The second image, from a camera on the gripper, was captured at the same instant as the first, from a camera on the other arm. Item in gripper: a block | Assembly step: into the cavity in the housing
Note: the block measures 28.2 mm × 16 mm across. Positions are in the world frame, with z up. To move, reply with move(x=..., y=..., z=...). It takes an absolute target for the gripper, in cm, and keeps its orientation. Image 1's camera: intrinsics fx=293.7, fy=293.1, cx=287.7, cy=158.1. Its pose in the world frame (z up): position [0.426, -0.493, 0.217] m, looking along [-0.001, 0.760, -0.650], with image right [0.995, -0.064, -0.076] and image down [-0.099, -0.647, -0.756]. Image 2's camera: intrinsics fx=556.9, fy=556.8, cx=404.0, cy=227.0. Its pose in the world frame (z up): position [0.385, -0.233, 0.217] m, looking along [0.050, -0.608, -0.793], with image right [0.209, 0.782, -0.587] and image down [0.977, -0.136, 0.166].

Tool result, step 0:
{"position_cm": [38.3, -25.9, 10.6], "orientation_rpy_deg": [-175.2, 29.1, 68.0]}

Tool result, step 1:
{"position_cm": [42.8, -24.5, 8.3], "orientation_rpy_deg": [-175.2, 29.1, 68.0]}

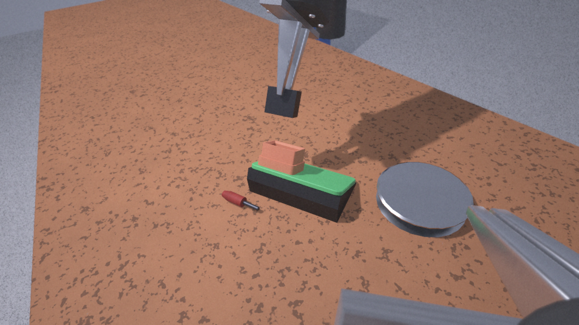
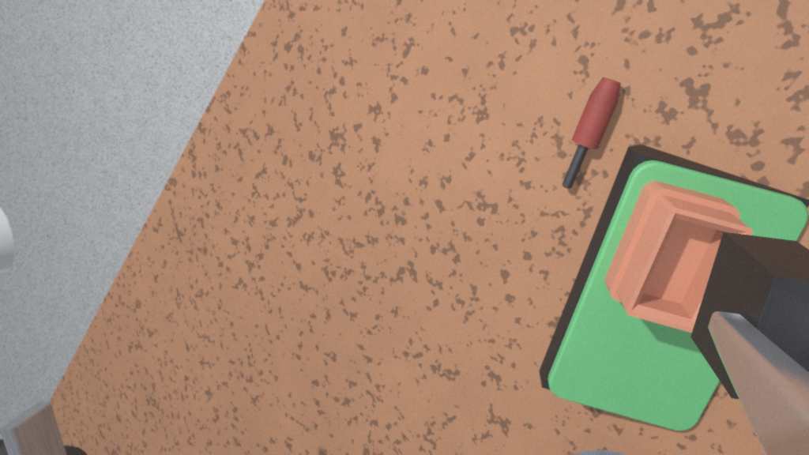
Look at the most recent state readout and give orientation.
[-175.2, 29.1, 68.0]
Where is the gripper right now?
[42.8, -24.5, 8.3]
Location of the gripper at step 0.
[38.3, -25.9, 10.6]
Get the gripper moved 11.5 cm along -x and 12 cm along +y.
move(x=31.3, y=-12.5, z=8.3)
